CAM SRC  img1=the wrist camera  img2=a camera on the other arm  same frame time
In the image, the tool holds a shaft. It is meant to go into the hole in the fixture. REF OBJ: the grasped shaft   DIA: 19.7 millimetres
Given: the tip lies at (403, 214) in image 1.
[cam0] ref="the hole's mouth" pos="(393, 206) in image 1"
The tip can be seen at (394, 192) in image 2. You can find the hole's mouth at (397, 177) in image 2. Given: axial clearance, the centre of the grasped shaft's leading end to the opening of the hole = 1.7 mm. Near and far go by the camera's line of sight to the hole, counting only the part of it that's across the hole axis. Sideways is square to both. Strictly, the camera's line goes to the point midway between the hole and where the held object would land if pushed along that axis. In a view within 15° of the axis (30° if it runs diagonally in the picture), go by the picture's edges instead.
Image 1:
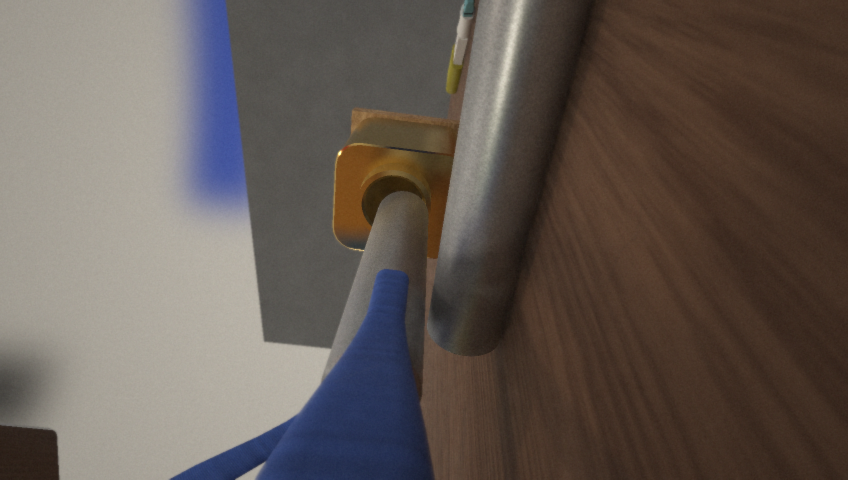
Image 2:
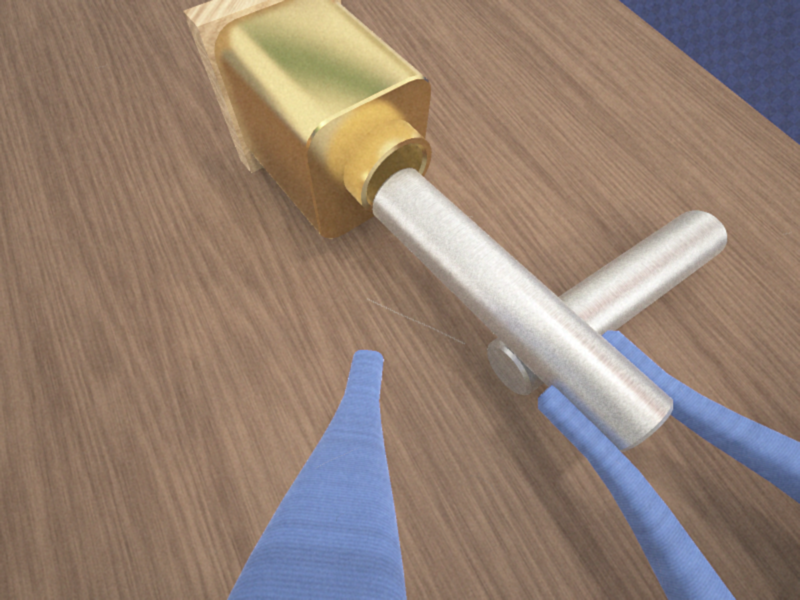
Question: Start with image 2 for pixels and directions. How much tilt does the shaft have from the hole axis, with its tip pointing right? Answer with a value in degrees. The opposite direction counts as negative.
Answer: -2

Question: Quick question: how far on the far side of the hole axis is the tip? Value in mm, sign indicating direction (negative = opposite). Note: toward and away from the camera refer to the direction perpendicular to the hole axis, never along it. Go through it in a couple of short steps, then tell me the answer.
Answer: Image 2: tip at (394, 192), hole at (397, 177)
Image 1: tip at (403, 214), hole at (393, 206)
Let g be the gap along the axis, d the offset away from image 2's camera, and s the offset to the right in image 2
s ≈ -4.1 mm
In image 2 it looks 2.5 mm out along the axis: 0.86 g + 0.51 d + 0.01 s = 2.5
In image 1 it looks 4.2 mm across the axis (right is positive): 0.82 d - 0.57 s = 4.2
Solving: g = 1.6 mm, d = 2.3 mm
Final answer: 2.3
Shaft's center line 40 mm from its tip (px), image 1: (394, 260)
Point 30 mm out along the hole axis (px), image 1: (387, 239)
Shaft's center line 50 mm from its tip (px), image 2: (505, 297)
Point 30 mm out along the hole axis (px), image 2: (459, 239)
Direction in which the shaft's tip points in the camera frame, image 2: [-0.65, -0.69, 0.32]
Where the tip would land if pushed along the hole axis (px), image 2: (390, 189)
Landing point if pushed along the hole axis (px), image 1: (403, 213)

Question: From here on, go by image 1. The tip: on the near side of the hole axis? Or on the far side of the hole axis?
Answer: Far side

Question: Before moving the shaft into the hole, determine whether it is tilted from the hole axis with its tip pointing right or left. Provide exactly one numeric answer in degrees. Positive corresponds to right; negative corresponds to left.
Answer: 1
